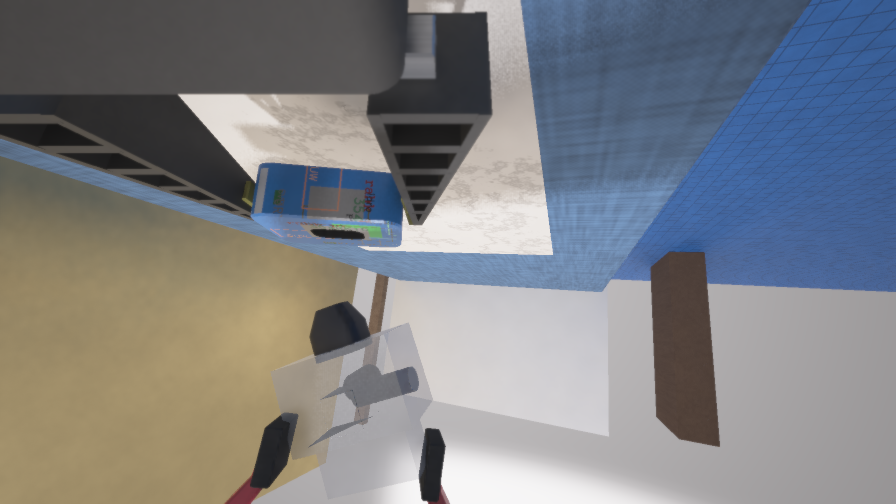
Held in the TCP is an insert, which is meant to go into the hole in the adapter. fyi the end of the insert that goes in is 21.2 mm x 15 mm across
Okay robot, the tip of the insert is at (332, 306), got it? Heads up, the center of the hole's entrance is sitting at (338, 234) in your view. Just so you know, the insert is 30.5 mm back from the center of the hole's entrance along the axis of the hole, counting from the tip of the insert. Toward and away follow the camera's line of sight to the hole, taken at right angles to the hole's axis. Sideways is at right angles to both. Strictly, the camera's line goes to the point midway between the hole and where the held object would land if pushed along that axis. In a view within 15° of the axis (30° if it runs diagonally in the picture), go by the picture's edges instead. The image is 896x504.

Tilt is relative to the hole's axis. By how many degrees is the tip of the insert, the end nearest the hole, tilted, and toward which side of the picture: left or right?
20° to the left

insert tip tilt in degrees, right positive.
-20

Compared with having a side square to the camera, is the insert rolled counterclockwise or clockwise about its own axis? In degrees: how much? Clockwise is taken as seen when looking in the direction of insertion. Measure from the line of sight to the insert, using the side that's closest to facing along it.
counterclockwise, 34 degrees

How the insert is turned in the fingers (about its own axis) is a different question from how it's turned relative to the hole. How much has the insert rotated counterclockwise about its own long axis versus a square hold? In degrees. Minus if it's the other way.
23

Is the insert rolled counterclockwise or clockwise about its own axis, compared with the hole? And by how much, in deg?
counterclockwise, 24 degrees
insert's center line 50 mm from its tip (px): (367, 429)
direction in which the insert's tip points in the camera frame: [-0.32, -0.94, 0.13]
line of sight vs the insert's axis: 86 degrees
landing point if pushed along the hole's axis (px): (338, 234)
